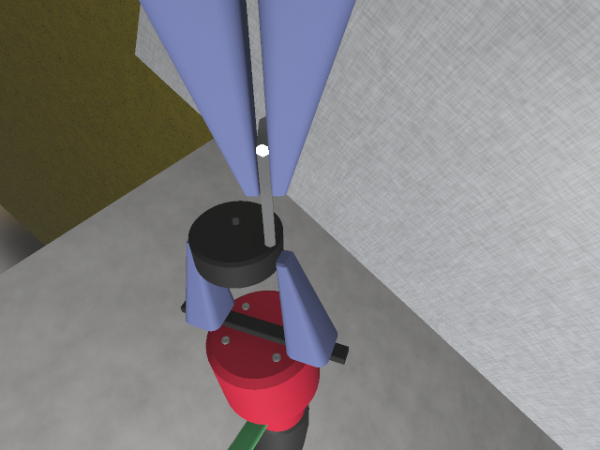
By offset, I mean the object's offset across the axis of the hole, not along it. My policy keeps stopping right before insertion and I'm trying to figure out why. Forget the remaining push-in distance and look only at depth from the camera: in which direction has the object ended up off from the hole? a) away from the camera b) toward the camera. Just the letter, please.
b
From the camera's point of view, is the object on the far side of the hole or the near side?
The near side
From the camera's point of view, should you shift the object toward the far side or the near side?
The far side
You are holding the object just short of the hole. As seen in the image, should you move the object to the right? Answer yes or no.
No
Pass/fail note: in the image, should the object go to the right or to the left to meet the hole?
To the left
